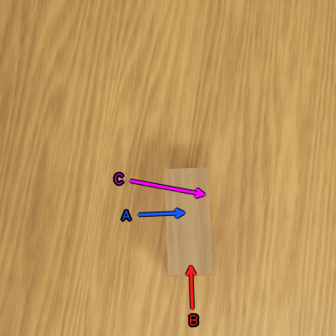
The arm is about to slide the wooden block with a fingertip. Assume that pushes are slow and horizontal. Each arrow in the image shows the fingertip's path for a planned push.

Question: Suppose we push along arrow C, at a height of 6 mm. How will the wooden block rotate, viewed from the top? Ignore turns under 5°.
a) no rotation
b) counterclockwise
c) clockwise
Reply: c
